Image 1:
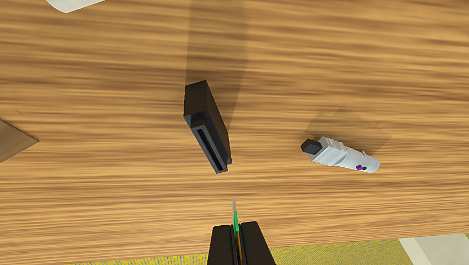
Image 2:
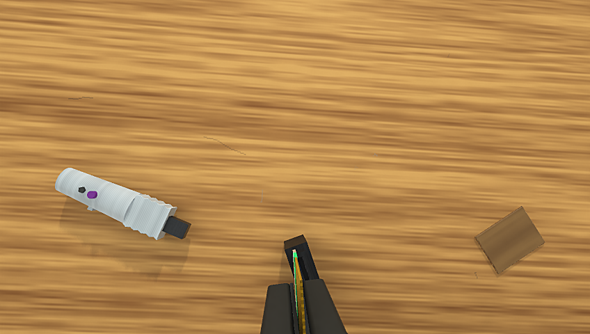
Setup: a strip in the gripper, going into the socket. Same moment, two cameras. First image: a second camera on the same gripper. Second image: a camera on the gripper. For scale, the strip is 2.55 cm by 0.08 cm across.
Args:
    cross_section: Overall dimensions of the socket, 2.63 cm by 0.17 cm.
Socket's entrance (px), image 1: (211, 152)
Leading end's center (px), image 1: (233, 217)
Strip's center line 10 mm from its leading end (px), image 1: (236, 247)
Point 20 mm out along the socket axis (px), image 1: (213, 197)
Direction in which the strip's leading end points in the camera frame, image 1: [-0.11, -0.71, 0.70]
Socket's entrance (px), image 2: (311, 292)
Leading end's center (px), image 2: (296, 294)
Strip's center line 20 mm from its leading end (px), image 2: (301, 326)
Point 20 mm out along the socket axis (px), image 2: (318, 315)
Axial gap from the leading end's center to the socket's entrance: 23.9 mm
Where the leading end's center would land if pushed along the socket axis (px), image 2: (293, 272)
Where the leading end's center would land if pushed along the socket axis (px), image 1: (227, 162)
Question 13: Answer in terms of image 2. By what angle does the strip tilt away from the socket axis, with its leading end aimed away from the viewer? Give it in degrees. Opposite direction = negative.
0
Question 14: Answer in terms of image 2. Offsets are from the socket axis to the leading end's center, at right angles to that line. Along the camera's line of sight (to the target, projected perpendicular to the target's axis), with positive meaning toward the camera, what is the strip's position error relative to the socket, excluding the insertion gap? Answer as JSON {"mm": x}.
{"mm": 8.8}
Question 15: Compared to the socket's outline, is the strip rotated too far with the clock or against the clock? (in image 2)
with
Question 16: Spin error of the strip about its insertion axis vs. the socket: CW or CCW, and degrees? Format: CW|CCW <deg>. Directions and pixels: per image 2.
CW 15
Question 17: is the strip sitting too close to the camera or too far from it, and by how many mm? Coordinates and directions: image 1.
too far from the camera, 7.9 mm
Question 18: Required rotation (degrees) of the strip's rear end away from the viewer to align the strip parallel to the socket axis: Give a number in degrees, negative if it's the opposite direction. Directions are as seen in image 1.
0
